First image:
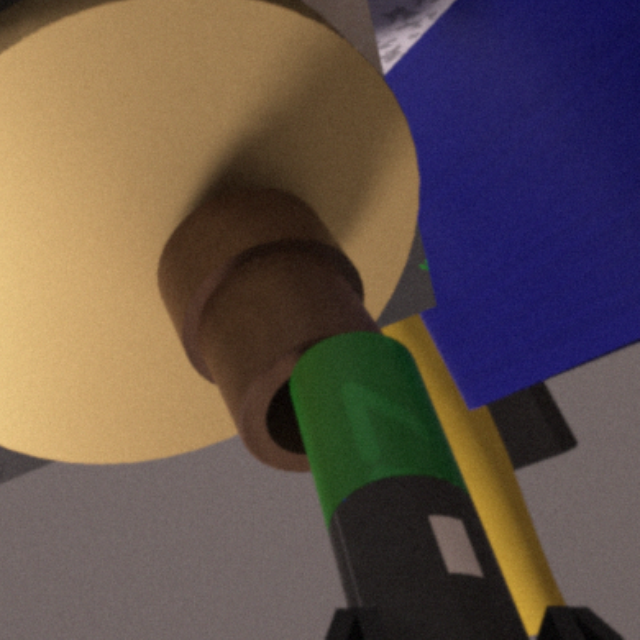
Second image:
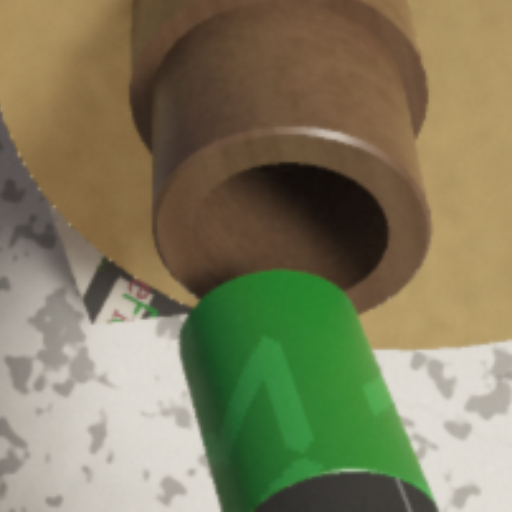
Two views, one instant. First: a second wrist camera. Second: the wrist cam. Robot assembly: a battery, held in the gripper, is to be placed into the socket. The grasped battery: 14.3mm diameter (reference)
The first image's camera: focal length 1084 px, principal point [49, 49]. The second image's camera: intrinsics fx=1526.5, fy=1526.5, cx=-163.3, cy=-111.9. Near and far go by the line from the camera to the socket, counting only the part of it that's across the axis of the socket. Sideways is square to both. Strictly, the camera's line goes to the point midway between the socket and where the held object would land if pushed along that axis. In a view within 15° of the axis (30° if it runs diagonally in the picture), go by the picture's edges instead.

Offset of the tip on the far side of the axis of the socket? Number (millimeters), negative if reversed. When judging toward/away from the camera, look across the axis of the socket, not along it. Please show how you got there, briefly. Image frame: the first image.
The first image: tip at [352, 376], socket at [325, 407]
The second image: tip at [266, 334], socket at [289, 234]
Let g be the gap along the axis, d the offset away from the first image's camera, and s the offset to the right in the first image
s ≈ 4.5 mm
In the first image it looks -1.5 mm out along the axis: 0.76 g + 0.65 d - 0.01 s = -1.5
In the second image it looks 7.7 mm out along the axis: 0.69 g - 0.69 d + 0.21 s = 7.7
Solving: g = 3.5 mm, d = -6.3 mm
Final answer: -6.3

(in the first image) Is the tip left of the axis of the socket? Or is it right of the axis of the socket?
right

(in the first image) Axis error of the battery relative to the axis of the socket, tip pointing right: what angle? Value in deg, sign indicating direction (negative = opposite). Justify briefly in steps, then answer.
Tip at [352, 376]
20 mm back along its center line: [403, 529]
If it were straight, that would be at [441, 518]
The difference has a component of 38.0 px left
At about 10.35 px/mm, that's 38.0 / 10.35 = 3.7 mm
Its back end leans asin(3.7 / 20) = 11° that way, so its tip points right
Final answer: 11
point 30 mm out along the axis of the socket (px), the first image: [455, 633]
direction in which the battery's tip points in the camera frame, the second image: [0.00, -0.48, 0.88]
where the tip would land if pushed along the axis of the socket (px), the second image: [264, 301]
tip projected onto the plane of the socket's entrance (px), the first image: [339, 355]

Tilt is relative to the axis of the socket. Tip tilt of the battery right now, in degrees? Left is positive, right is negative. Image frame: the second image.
+11°
